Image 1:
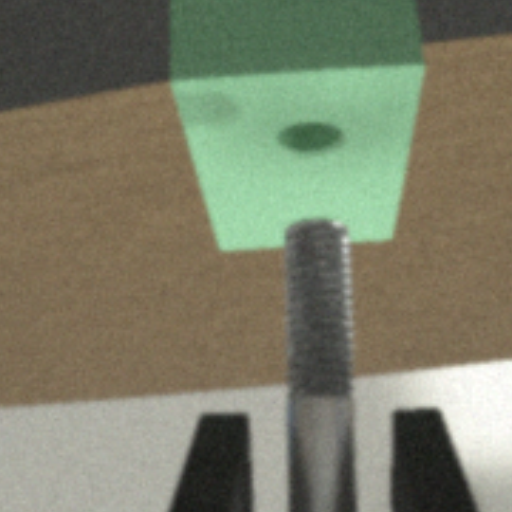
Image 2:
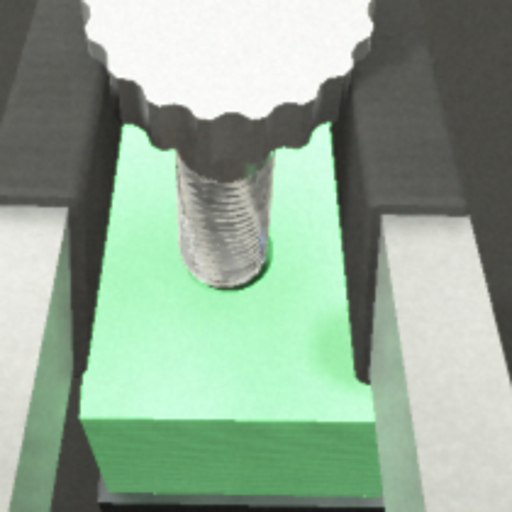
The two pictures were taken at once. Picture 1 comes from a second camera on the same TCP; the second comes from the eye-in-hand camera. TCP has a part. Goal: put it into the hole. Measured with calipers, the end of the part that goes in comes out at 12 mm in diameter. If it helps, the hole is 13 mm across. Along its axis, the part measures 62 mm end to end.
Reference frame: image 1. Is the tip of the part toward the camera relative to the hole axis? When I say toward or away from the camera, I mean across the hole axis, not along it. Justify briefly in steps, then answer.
Image 1: tip at (316, 229), hole at (309, 140)
Image 2: tip at (223, 246), hole at (230, 247)
Let g be the gap along the axis, d the offset away from image 1's camera, and s the offset to the right in image 1
s ≈ 0.1 mm
In image 1 it looks 15.8 mm out along the axis: 0.88 g + 0.47 d = 15.8
In image 2 it looks 0.2 mm out along the axis: 0.4 g + 0.92 d + 0.07 s = 0.2
Solving: g = 23.2 mm, d = -9.9 mm
Answer: Yes
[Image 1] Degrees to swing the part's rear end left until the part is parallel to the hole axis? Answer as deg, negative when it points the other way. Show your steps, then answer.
Tip at (316, 229)
30 mm back along its center line: (320, 397)
If it were straight, that would be at (329, 396)
The difference has a component of 8.3 px left
At about 6.01 px/mm, that's 8.3 / 6.01 = 1.4 mm
Its rear end leans asin(1.4 / 30) = 3° that way, so its tip points right
Answer: -3
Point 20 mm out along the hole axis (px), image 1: (316, 234)
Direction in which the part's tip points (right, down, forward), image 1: [-0.01, -0.95, 0.33]
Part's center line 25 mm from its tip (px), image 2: (224, 161)
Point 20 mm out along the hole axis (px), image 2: (225, 189)
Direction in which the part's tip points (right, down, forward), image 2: [-0.01, 0.56, 0.83]
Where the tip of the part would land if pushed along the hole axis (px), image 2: (229, 310)
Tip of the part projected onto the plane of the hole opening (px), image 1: (307, 116)
